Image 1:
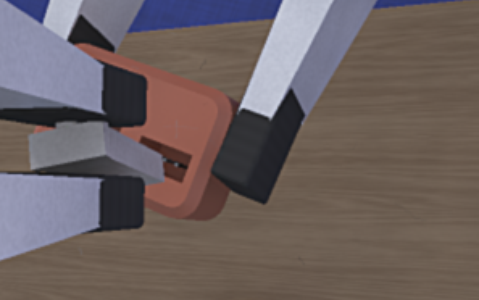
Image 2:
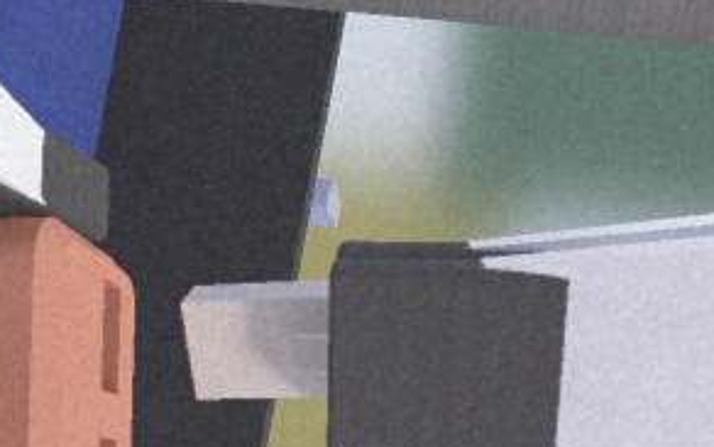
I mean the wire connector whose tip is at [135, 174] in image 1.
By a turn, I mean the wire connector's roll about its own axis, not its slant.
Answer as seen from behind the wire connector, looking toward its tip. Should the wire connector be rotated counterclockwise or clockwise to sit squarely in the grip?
Clockwise

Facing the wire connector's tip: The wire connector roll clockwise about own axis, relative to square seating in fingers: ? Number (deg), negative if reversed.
11
